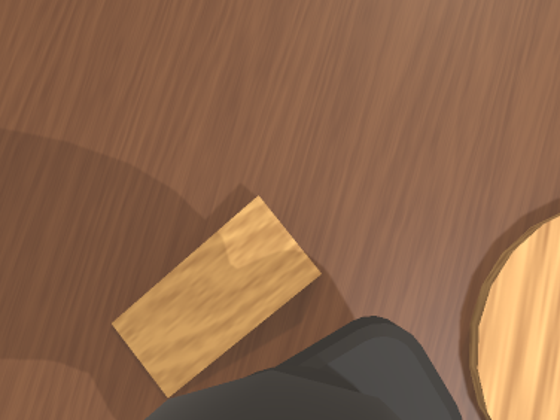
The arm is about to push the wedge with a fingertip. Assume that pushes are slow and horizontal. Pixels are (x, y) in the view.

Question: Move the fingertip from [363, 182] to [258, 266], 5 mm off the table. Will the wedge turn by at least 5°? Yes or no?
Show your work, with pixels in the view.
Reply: In the view, it goes mostly left.
The center of mass is at [234, 282].
The push's line passes through the center of mass.
Pushing left, through the center of mass, slides it with almost no turn.
Answer: No
